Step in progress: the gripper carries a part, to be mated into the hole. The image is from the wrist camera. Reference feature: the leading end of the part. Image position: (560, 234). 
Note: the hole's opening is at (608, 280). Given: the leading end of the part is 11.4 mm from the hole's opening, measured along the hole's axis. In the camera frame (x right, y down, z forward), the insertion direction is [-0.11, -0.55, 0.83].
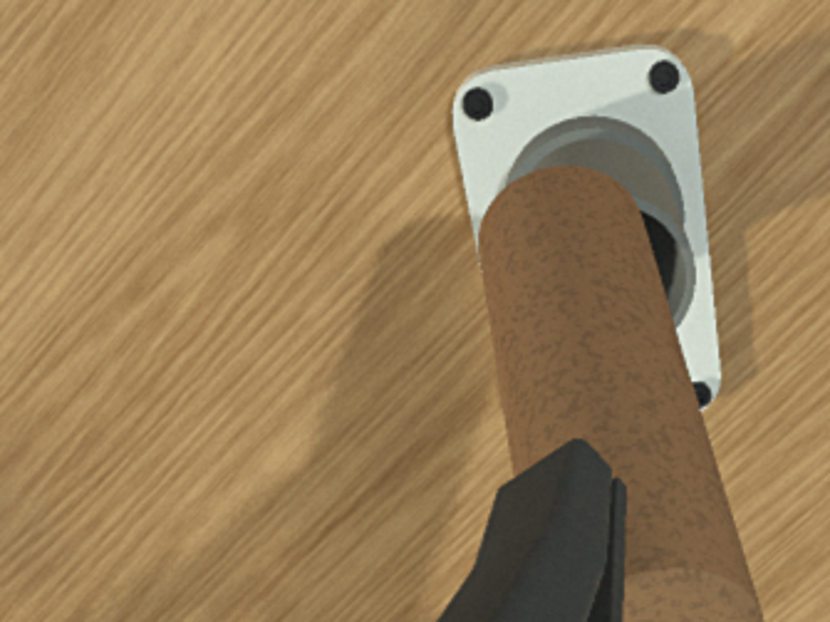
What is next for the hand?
Tilt the part's tail end 13.3° nearer to the camera, pivoting on its tip. Move the part 6.7 mm to the right and 14.1 mm further from the camera. Then slide it straight in.
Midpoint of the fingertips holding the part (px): (654, 586)
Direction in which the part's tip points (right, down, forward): [-0.17, -0.72, 0.68]
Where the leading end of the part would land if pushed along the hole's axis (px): (556, 211)
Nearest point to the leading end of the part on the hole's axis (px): (613, 305)
